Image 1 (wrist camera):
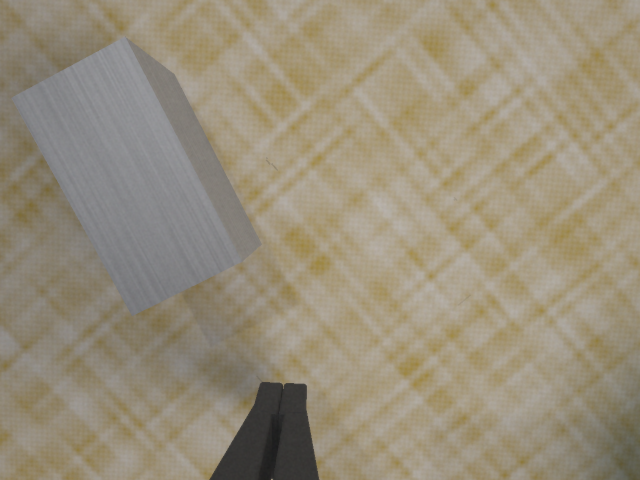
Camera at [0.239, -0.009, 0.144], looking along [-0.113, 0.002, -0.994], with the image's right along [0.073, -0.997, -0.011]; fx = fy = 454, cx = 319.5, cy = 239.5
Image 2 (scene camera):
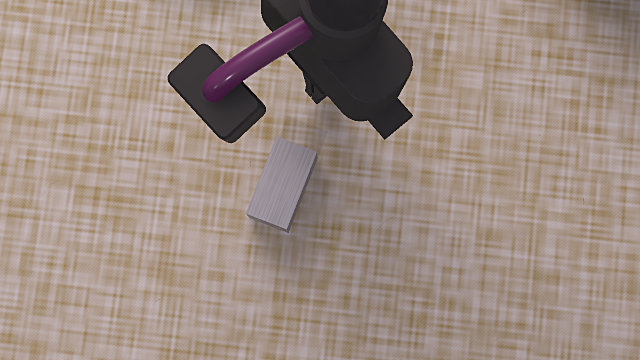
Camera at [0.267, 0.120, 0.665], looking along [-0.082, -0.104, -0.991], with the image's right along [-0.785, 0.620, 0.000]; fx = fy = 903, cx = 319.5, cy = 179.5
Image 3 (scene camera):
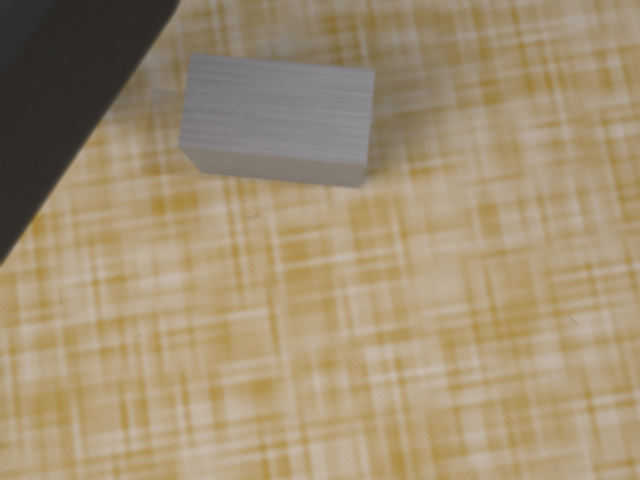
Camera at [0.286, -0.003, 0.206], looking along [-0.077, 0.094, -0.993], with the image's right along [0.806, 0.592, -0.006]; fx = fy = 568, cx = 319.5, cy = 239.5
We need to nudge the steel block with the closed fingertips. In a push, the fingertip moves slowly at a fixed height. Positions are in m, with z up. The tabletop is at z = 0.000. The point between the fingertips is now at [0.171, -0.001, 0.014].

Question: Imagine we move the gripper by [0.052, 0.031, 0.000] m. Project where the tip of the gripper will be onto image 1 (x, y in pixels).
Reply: [188, 235]

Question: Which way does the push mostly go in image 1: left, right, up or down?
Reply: up

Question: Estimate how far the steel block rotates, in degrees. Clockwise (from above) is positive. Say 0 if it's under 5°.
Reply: 0

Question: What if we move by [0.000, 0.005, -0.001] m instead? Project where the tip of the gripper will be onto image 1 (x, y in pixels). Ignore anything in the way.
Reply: [267, 409]
